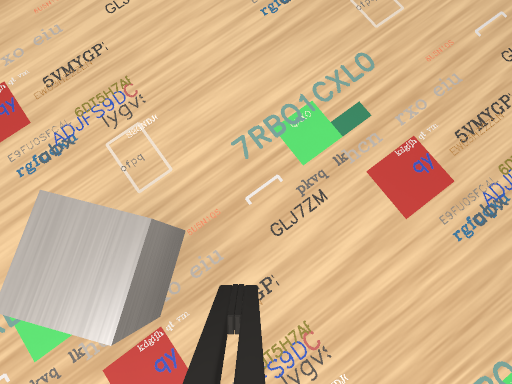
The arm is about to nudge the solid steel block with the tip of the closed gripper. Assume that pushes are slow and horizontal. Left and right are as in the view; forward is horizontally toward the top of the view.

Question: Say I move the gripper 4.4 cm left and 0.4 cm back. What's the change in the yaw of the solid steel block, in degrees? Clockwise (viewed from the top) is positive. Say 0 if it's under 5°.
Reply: 26
